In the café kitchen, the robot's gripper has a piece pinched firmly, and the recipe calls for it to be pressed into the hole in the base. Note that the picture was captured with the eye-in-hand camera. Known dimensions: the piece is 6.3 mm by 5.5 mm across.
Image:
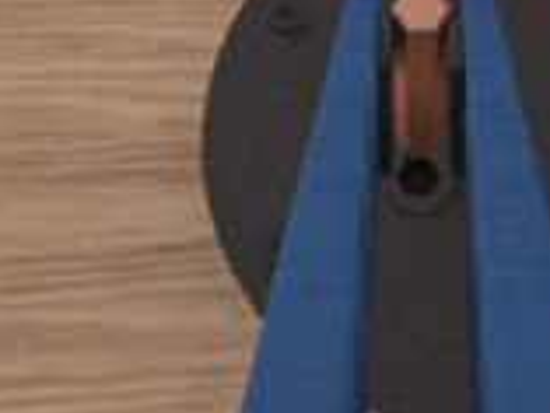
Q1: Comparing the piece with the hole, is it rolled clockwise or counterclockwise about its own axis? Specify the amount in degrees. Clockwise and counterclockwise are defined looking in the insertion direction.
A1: 0 degrees
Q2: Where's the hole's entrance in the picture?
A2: (418, 176)
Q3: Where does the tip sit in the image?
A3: (418, 133)
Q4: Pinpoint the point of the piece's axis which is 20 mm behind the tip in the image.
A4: (419, 87)
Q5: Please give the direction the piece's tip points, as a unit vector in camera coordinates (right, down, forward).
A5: [-0.01, 0.40, 0.92]
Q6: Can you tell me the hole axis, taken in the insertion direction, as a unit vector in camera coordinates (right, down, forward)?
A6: [0.00, 0.39, 0.92]
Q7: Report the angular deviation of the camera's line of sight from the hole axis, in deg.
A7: 15
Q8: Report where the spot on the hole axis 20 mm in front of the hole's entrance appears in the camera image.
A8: (418, 140)
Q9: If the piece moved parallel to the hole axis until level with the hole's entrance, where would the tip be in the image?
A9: (418, 176)
